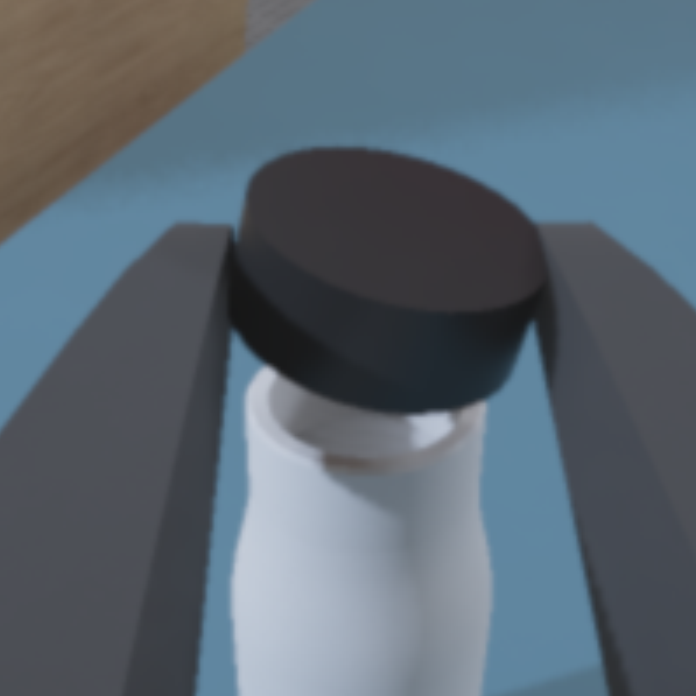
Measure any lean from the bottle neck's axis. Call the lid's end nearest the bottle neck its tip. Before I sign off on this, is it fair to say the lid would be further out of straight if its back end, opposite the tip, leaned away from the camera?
No
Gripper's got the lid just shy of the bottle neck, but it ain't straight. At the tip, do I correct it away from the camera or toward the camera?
Toward
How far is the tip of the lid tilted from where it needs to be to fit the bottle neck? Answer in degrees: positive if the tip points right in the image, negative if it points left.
-12°
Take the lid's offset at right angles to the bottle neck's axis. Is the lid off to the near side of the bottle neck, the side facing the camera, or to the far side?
near
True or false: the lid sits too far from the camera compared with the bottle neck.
False
